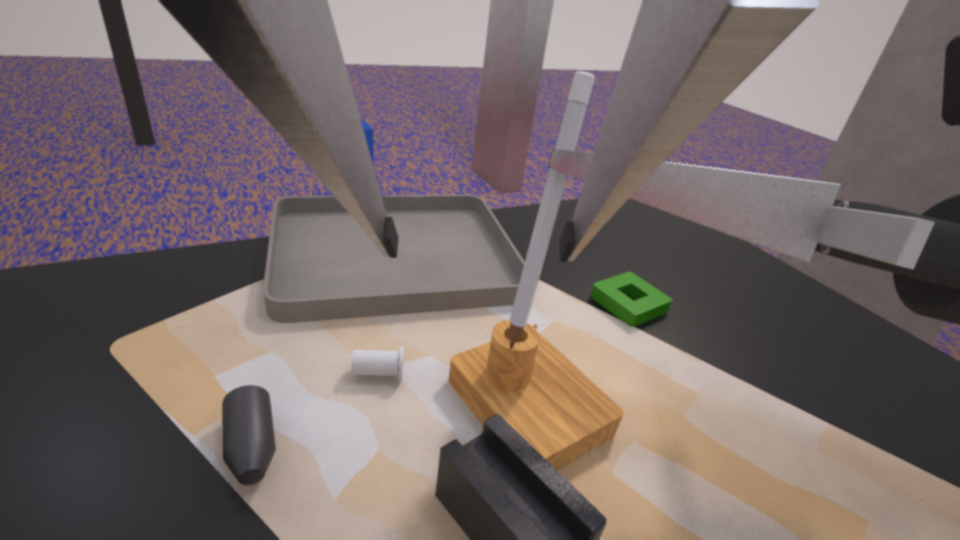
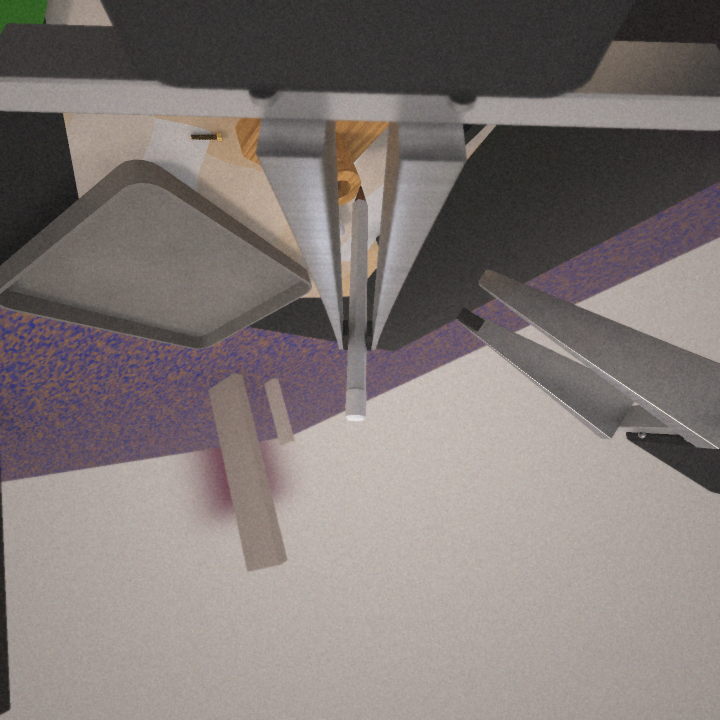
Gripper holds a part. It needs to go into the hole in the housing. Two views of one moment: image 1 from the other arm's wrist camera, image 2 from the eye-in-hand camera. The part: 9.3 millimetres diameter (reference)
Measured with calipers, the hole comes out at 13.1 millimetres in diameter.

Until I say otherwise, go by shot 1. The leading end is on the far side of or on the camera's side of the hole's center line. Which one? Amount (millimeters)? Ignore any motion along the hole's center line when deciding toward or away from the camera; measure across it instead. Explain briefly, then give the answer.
Shot 1: leading end at (510, 348), hole at (516, 334)
Shot 2: leading end at (360, 186), hole at (339, 189)
Let g be the gap along the axis, d the offset away from shot 1's camera, and s the offset to the right in shot 1
s ≈ -1.2 mm
In shot 1 it looks -7.6 mm out along the axis: 0.78 g + 0.63 d = -7.6
In shot 2 it looks 11.9 mm across the axis (right is positive): -0.97 d + 0.25 s = 11.9
Solving: g = 0.4 mm, d = -12.6 mm
=> 12.6 mm to the camera's side

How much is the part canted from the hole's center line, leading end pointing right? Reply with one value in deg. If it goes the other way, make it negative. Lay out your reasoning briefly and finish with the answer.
Leading end at (510, 348)
50 mm back along its center line: (535, 256)
If it were straight, that would be at (527, 267)
The difference has a component of 6.7 px right
At about 2.1 px/mm, that's 6.7 / 2.1 = 3.2 mm
Its rear end leans asin(3.2 / 50) = 4° that way, so its leading end points left
=> -4

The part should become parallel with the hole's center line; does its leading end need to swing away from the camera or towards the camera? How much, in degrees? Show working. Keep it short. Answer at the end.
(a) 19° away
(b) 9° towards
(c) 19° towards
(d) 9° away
If it were straight, the part would be seen about 50° from end-on
It's seen about 69° from end-on
Its rear end leans 69 - 50 = 19° away from the camera, so its leading end points towards the camera
=> a

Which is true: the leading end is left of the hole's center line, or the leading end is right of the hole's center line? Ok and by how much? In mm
1.2 mm left
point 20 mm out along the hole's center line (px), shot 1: (522, 304)
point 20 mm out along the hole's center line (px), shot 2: (350, 217)
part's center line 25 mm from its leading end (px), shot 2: (360, 220)
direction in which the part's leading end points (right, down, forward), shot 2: [0.02, -0.93, 0.37]
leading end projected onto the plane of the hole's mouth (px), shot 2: (360, 186)
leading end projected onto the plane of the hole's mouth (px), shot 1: (510, 349)
